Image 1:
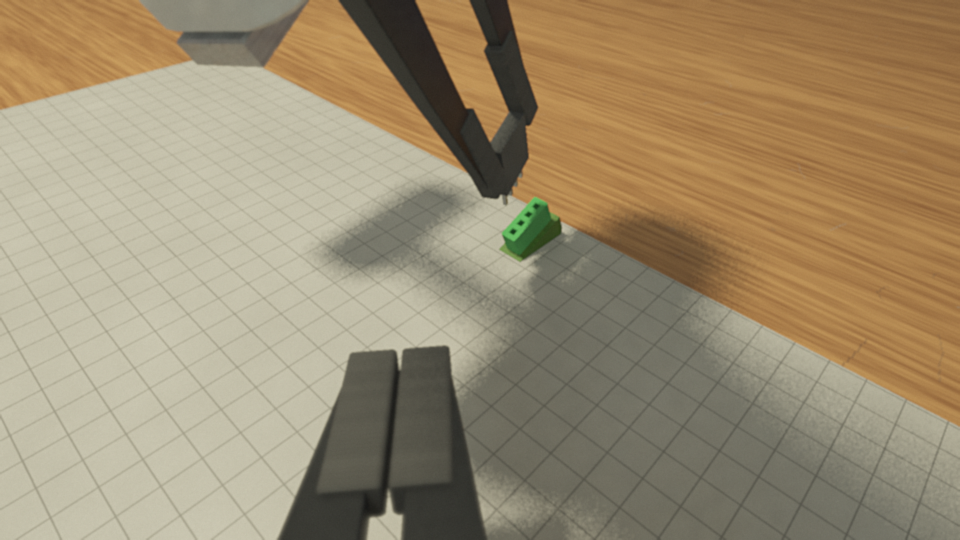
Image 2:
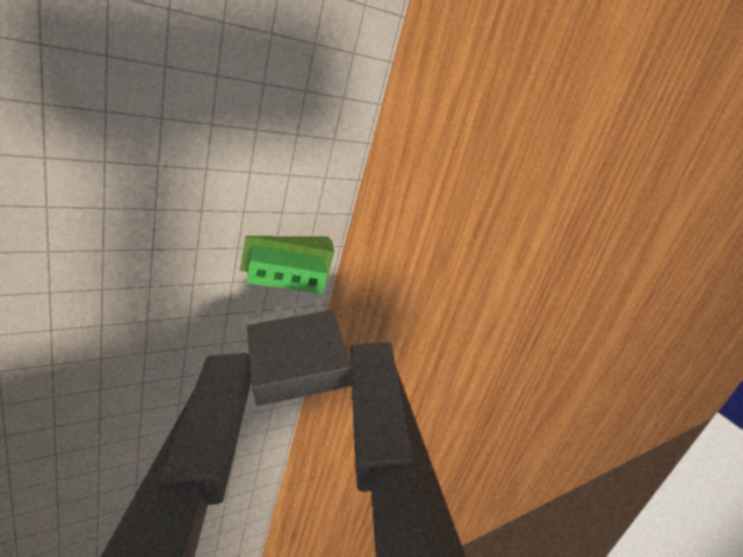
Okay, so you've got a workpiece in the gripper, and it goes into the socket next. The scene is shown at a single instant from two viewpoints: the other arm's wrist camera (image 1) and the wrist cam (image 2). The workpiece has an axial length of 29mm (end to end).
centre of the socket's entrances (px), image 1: [524, 218]
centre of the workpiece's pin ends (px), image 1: [513, 189]
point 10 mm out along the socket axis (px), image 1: [519, 203]
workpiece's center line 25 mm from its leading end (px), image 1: [506, 140]
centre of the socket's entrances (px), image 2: [287, 278]
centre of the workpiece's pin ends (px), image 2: [288, 307]
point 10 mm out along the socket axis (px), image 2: [287, 296]
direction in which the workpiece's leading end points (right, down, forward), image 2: [-0.25, -0.54, 0.80]
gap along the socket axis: 17.8 mm
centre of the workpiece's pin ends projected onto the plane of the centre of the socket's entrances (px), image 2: [287, 274]
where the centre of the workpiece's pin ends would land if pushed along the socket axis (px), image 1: [522, 217]
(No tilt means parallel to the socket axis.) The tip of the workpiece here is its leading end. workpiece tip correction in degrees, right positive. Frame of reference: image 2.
7
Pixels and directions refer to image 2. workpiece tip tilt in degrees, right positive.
-7
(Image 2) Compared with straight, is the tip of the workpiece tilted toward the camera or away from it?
The tip is tilted 3° toward the camera.
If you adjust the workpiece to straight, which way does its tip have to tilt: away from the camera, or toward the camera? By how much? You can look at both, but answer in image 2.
Away from the camera, 3 degrees
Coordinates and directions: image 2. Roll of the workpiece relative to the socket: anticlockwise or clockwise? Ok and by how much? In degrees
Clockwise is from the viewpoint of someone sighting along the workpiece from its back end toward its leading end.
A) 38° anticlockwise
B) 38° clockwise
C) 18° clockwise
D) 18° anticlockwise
D
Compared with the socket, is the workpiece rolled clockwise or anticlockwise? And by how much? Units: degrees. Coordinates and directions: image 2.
anticlockwise, 18°
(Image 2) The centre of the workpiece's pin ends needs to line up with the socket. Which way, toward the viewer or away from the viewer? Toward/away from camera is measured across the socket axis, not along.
away
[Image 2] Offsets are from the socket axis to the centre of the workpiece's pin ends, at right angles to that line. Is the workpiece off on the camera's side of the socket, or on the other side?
the camera's side
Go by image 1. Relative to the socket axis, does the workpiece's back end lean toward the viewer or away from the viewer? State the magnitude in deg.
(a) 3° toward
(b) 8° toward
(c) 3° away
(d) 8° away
c
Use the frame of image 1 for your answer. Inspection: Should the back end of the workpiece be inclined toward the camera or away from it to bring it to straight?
The back end should be inclined 3° toward the camera.
